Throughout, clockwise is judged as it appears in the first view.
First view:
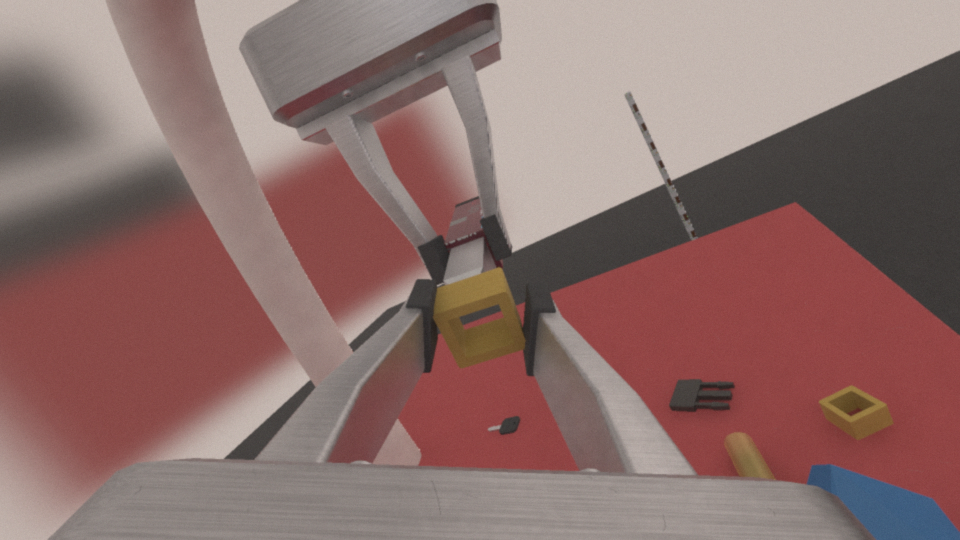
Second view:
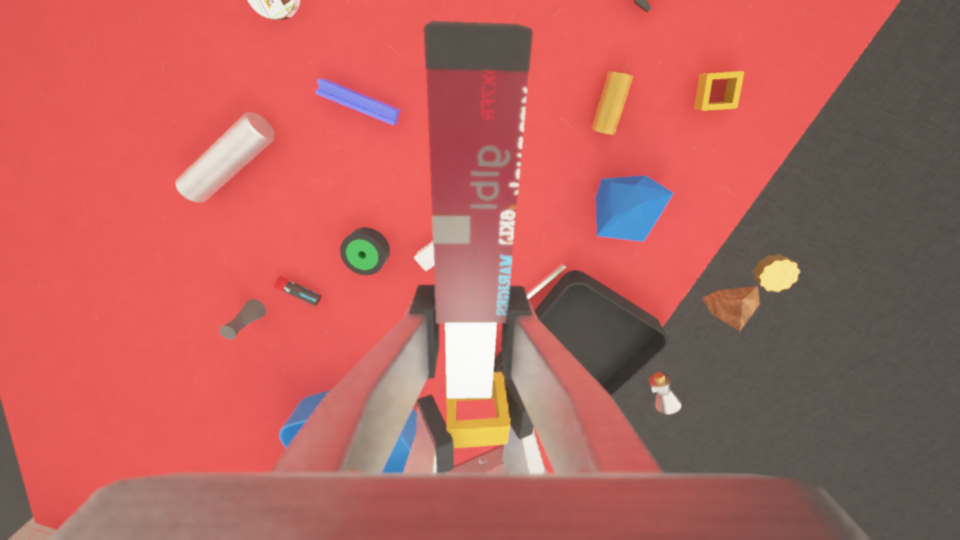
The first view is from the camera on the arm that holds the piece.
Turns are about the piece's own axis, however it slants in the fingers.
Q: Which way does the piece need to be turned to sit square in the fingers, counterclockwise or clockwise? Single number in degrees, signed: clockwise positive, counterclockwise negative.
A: 21
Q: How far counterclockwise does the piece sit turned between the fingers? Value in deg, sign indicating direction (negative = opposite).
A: 21
